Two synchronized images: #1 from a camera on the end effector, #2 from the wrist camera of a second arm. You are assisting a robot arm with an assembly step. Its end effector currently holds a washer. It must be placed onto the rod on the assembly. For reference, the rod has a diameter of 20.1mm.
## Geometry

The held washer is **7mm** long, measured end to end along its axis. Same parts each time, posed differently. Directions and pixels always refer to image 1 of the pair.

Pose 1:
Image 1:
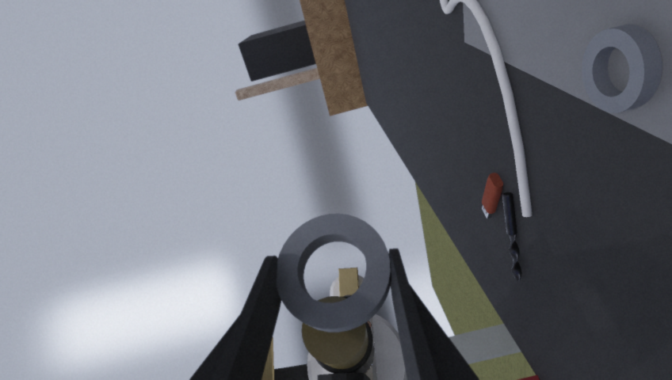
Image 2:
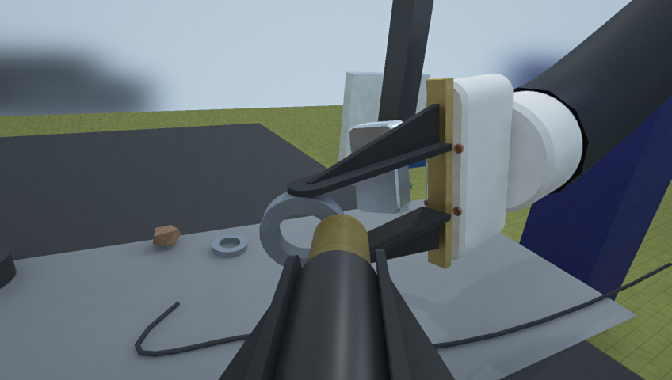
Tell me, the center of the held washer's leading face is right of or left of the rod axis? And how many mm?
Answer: Right, 1.6 mm
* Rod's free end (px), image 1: (333, 328)
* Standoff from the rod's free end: 8.4 mm

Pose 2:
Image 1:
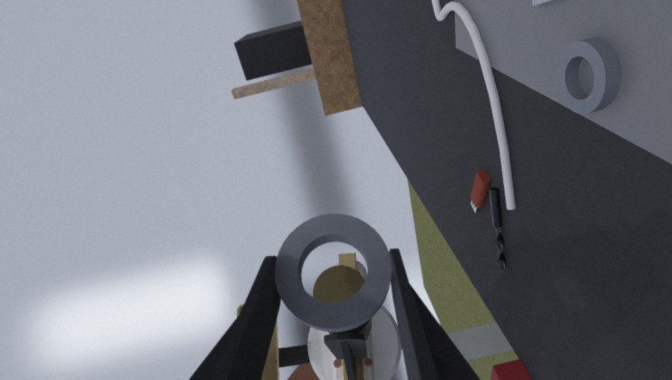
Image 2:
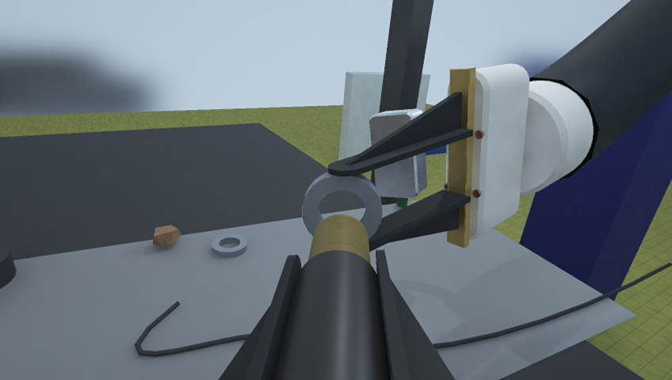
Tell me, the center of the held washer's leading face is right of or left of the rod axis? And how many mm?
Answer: 0.0 mm
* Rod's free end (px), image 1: (340, 291)
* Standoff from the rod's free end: 24.3 mm

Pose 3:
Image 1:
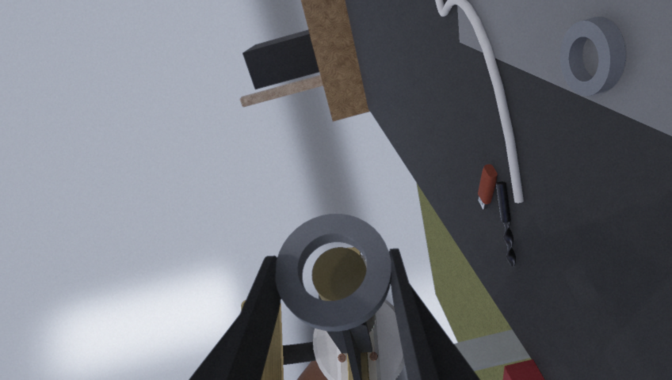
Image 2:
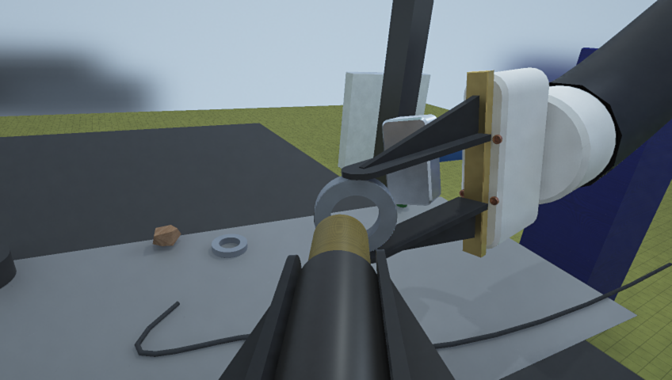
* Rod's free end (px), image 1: (339, 273)
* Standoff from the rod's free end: 18.5 mm

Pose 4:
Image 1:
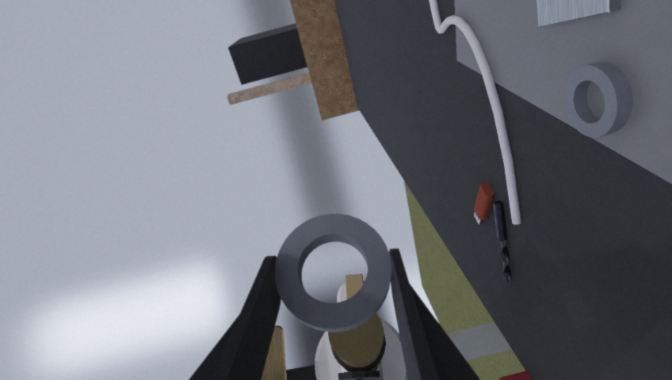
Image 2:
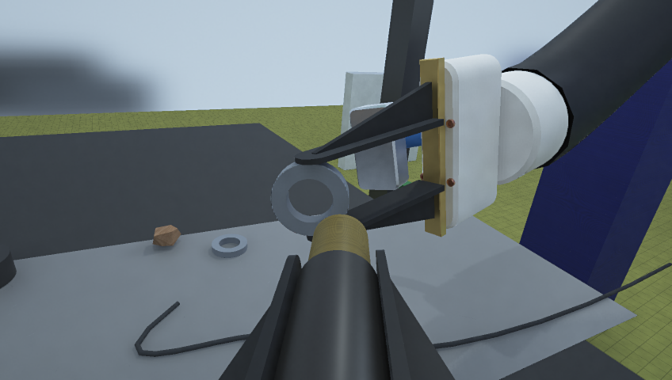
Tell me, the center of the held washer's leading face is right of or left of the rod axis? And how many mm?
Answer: Left, 5.3 mm
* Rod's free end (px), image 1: (355, 332)
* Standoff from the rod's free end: 28.8 mm

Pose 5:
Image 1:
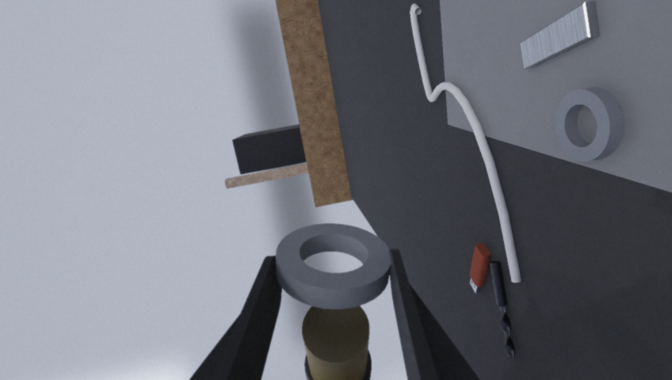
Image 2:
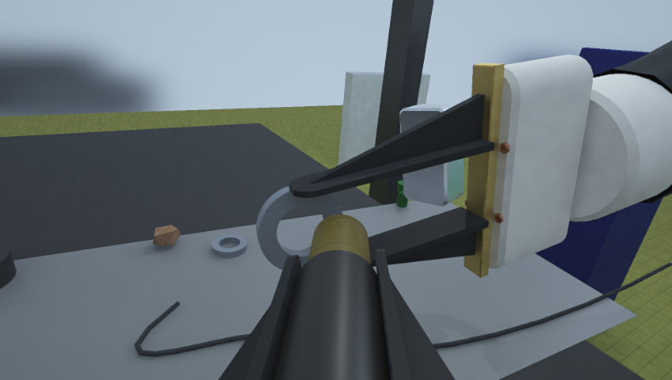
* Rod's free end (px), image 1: (335, 327)
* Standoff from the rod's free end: 7.8 mm
